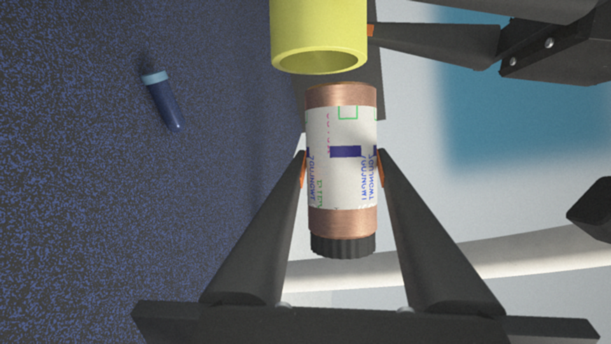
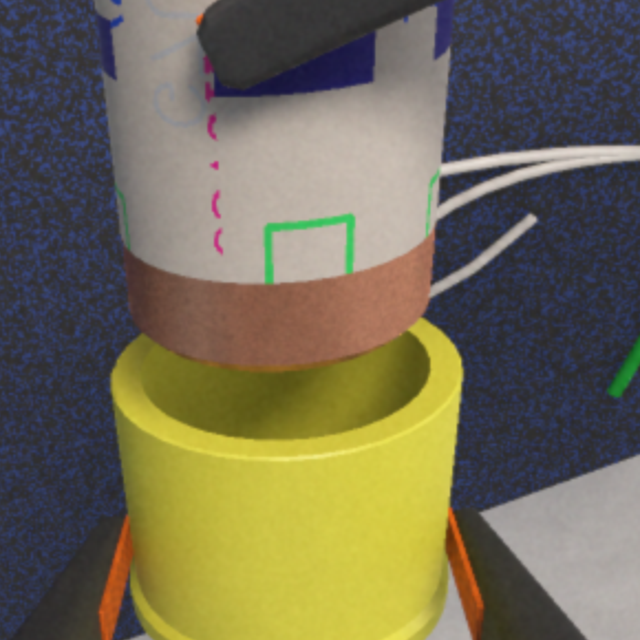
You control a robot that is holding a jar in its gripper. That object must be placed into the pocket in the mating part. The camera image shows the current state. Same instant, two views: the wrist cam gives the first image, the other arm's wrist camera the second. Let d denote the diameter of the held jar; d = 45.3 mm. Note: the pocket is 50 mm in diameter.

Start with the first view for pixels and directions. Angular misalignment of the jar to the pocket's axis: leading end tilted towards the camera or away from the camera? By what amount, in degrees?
0 degrees
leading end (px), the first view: (339, 88)
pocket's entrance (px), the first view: (318, 63)
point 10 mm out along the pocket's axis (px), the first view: (319, 79)
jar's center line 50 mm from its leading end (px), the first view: (341, 166)
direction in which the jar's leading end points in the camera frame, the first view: [-0.03, -1.00, -0.08]
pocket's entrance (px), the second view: (283, 363)
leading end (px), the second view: (277, 306)
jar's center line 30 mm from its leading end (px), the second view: (274, 99)
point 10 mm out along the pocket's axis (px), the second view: (282, 310)
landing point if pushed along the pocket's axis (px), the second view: (279, 402)
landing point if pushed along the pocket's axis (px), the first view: (339, 62)
